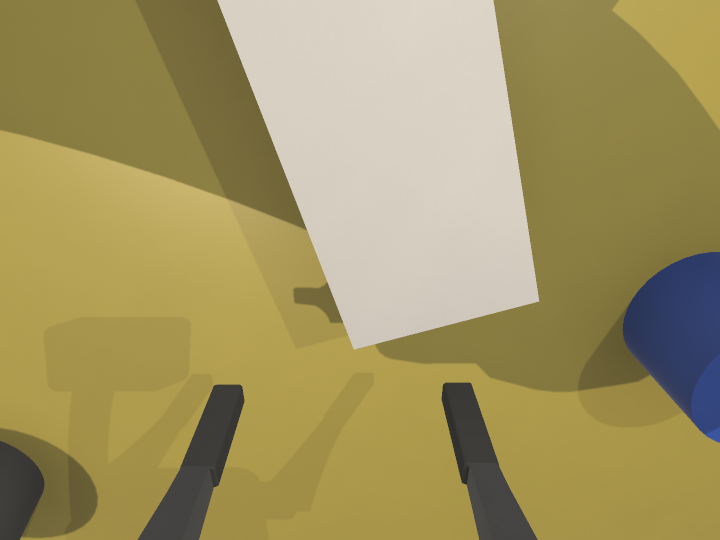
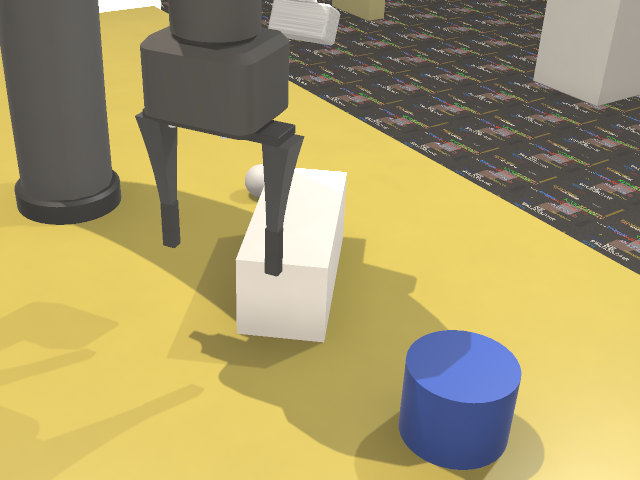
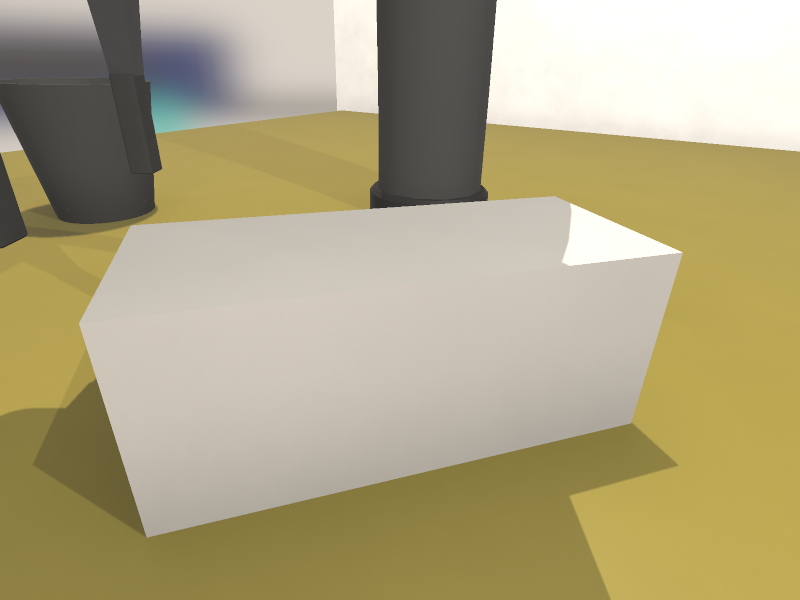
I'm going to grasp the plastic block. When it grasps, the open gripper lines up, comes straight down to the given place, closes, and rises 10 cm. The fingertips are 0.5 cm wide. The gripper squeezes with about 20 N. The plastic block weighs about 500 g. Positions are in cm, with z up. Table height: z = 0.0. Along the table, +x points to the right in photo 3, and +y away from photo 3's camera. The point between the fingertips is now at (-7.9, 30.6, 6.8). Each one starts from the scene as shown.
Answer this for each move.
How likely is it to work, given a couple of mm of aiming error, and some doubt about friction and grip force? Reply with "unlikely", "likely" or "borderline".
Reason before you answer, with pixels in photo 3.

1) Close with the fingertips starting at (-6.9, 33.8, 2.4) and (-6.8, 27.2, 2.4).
Open fingertips: (191, 287) and (104, 388)
Their height above the table: 2.4 cm
Way in: clear.
The fingers overlap it by 3.7 cm from their tips.
They only catch its edge, so the first finger pushes it aside.
Answer: unlikely

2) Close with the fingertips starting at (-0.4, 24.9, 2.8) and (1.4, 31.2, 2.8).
Open fingertips: (320, 441) and (399, 313)
Their height above the table: 2.8 cm
Way in: a finger hits the plastic block at (412, 222).
Answer: unlikely
